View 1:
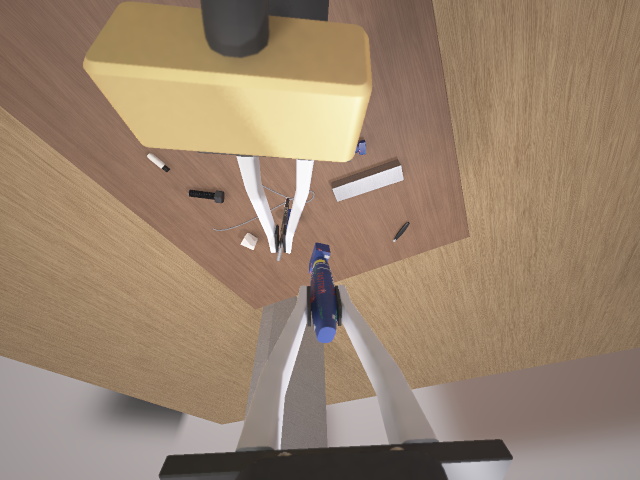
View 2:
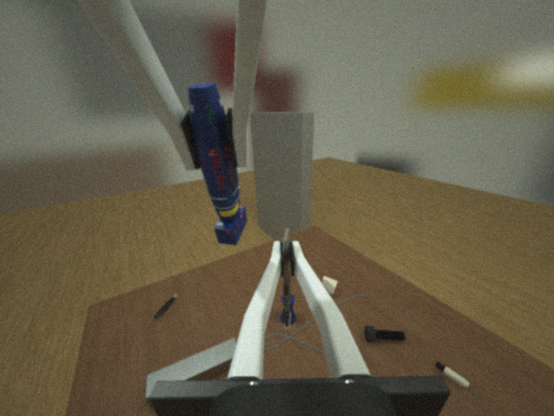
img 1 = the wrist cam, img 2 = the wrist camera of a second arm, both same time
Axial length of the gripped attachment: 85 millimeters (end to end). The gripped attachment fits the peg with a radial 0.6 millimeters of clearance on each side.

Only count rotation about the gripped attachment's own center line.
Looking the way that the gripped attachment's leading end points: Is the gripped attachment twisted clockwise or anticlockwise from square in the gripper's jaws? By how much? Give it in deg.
clockwise, 15 deg
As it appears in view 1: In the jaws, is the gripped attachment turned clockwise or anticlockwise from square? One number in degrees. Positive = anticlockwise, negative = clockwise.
-15
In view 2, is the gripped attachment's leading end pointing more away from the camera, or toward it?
away
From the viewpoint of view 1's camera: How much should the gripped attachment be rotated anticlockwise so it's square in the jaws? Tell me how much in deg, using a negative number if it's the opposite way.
15
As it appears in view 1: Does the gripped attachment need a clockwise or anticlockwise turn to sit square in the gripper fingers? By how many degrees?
anticlockwise, 15 deg
